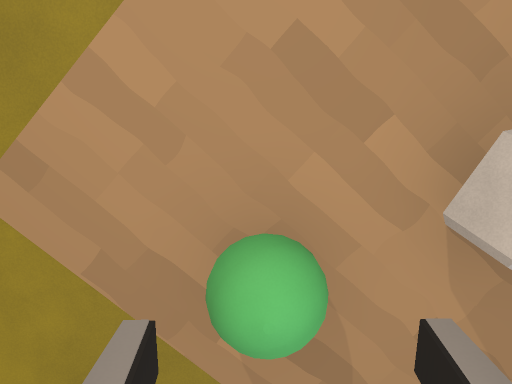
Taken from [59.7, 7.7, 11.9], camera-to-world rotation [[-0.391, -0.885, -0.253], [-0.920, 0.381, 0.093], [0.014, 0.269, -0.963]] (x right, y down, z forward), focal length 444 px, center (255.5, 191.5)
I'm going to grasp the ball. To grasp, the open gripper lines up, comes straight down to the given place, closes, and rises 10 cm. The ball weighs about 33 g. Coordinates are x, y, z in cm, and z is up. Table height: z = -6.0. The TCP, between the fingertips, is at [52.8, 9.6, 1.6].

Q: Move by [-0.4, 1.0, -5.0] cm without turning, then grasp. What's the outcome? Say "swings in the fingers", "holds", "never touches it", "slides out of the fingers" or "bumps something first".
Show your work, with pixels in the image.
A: Open fingertips: [165, 285] and [347, 284]
Their height above the table: 2.6 cm
Way in: clear.
The fingers overlap it by 2.1 cm from their tips.
Width at the pads: 4.6 cm
Once gripped, the pads press on it about 10° from head-on.
Weight: about 33 g
Center of mass: [266, 294], 0.5 cm horizontally from the middle of where it's gripped
The pads can hold that.
Answer: holds
